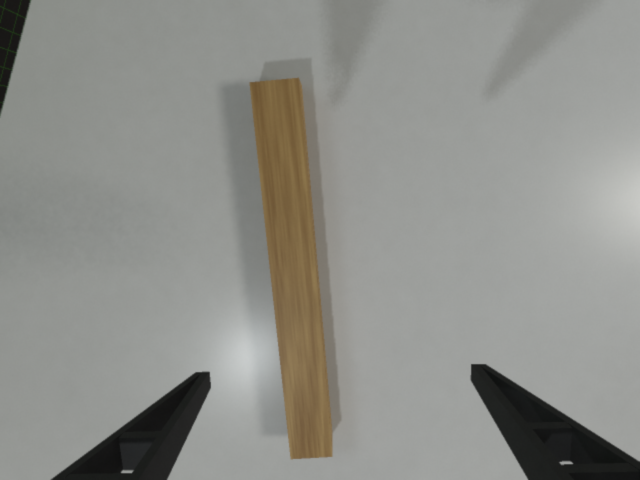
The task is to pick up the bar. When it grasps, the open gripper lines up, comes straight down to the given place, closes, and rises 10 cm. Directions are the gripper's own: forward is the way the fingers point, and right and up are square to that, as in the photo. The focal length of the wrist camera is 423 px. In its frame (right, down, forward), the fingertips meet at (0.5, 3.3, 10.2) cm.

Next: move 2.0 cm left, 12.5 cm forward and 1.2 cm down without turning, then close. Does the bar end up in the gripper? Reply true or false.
true
